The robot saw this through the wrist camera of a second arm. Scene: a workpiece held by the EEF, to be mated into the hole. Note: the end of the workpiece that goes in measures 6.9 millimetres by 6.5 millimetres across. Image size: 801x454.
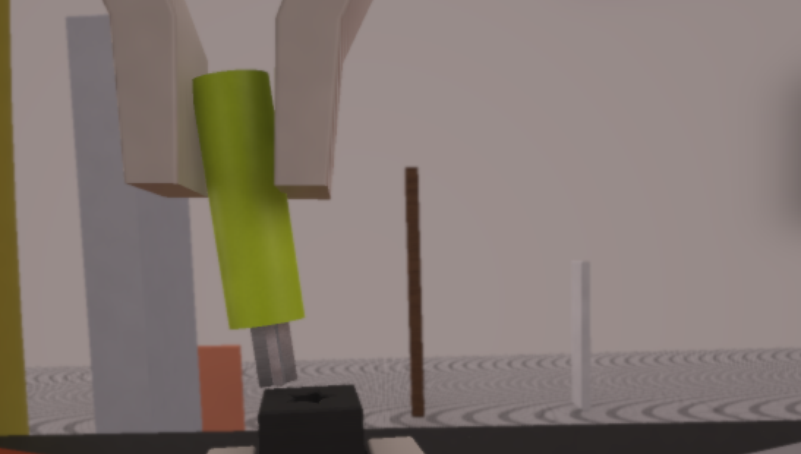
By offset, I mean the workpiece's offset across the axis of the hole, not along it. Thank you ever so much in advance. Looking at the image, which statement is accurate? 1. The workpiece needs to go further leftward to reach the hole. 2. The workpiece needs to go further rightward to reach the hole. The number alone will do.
2
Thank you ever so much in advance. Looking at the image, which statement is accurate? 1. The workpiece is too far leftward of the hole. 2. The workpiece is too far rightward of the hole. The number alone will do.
1
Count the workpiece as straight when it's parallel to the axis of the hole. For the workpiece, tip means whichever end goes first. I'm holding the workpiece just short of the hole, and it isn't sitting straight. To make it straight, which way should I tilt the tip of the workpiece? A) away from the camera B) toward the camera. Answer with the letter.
A
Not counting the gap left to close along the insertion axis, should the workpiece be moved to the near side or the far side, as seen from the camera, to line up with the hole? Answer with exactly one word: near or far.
near
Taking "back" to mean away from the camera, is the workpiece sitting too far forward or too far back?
too far back
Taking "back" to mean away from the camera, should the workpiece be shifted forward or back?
forward
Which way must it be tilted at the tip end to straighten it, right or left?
left
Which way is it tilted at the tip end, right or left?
right
